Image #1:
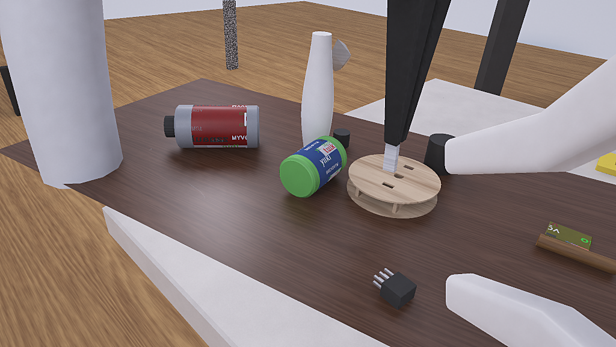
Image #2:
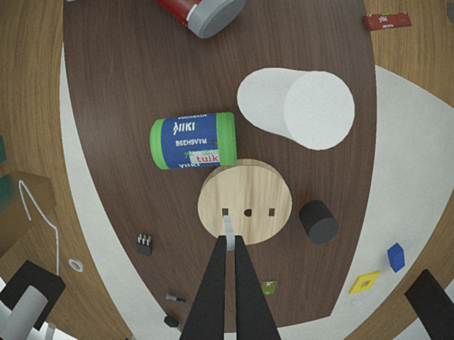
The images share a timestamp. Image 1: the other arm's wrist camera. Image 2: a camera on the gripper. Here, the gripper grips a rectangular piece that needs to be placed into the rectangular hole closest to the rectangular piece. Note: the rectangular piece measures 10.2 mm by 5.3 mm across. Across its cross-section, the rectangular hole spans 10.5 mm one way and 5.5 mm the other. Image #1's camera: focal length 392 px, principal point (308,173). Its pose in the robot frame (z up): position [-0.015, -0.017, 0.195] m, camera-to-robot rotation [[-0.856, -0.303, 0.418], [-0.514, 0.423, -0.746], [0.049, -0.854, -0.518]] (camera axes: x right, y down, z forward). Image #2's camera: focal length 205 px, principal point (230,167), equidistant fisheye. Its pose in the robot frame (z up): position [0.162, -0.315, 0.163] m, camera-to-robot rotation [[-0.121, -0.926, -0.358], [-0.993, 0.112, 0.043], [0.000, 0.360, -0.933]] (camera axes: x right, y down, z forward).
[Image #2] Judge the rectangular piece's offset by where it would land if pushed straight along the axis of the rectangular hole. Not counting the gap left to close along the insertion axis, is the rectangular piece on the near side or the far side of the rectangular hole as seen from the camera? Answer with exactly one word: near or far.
near
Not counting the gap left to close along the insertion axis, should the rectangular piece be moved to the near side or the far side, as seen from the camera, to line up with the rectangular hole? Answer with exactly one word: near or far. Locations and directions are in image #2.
far
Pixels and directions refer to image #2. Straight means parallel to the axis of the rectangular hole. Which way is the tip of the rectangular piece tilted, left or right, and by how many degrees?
Left, 6 degrees
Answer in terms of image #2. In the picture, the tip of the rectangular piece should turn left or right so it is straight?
right
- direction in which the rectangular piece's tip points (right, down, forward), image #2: [-0.11, -0.26, 0.96]
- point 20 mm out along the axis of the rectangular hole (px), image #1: (391,164)
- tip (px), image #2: (226,220)
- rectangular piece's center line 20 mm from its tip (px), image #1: (392,147)
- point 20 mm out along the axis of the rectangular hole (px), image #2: (224,227)
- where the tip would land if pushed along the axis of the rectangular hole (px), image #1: (387,183)
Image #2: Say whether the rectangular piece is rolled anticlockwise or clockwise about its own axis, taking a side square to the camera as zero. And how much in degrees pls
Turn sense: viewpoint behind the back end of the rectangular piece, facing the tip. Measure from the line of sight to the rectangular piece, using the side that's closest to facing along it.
clockwise, 8 degrees
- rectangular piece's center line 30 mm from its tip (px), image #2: (230,242)
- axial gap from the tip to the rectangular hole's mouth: 13.6 mm
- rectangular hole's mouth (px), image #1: (388,185)
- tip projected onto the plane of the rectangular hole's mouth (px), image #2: (226,211)
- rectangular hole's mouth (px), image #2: (225,213)
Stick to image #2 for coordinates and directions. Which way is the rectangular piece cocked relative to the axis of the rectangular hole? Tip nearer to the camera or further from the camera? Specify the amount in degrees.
further, 6 degrees
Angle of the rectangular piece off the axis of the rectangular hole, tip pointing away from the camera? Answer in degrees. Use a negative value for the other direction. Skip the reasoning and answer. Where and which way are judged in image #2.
6
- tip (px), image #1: (389,170)
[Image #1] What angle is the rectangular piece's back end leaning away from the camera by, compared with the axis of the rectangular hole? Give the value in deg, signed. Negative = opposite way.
8
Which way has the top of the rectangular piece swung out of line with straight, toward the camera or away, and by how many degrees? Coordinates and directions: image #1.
Away from the camera, 8°
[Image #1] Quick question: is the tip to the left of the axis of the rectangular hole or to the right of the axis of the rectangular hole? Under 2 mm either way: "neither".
neither
